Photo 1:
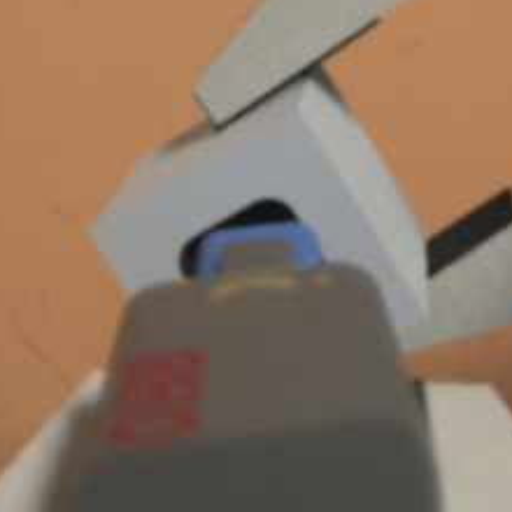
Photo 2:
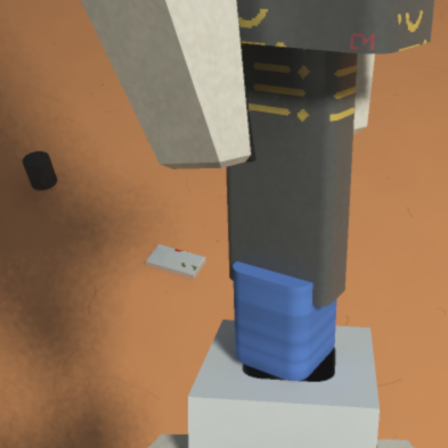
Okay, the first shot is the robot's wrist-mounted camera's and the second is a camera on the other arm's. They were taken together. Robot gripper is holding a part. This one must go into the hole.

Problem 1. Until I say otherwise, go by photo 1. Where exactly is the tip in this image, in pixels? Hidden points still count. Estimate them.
[262, 283]

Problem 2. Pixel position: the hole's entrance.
[257, 274]

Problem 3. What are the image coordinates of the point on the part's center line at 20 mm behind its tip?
[266, 368]

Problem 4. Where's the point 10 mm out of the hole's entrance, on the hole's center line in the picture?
[244, 319]

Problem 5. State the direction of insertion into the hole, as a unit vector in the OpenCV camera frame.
[0.05, -0.12, 0.99]

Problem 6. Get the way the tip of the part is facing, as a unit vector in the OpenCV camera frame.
[-0.07, -0.06, 1.00]

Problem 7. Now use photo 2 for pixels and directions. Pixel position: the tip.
[285, 351]

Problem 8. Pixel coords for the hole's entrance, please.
[290, 358]

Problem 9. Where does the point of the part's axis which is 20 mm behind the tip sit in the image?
[287, 215]

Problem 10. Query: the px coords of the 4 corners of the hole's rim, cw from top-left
[253, 337], [333, 341], [332, 382], [241, 376]

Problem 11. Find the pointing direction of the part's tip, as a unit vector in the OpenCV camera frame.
[-0.02, 0.92, 0.39]

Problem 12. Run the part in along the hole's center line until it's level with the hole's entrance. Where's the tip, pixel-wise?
[285, 358]

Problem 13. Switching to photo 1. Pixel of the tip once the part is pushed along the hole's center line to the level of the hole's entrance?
[263, 279]

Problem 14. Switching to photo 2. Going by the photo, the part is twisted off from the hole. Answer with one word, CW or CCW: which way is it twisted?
CW

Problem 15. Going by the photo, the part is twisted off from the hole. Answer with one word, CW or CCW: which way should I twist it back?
CCW

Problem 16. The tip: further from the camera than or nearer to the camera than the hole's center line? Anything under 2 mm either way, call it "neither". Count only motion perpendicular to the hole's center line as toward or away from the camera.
neither

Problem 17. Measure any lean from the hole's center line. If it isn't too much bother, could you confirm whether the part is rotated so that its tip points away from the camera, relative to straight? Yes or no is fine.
Yes

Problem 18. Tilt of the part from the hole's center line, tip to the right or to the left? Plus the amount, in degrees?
1 deg right

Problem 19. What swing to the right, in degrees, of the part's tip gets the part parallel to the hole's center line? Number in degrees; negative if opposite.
-1

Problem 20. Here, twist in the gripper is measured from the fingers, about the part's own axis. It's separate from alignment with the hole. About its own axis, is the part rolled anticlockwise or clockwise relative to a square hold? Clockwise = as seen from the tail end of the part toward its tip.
anticlockwise

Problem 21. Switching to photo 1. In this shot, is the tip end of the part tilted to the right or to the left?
It's tilted to the left.

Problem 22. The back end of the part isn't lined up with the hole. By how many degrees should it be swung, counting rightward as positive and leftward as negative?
-6°
